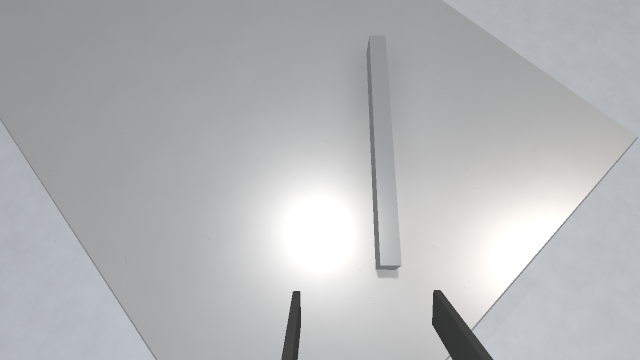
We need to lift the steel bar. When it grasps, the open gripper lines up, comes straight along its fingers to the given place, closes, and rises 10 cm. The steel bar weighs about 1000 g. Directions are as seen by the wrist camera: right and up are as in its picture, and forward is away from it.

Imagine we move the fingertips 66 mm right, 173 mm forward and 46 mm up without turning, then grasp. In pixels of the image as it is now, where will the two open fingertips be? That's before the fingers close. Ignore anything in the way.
(378, 194) and (442, 194)

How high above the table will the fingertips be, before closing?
14 mm

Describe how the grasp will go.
A finger hits the steel bar on the way in.
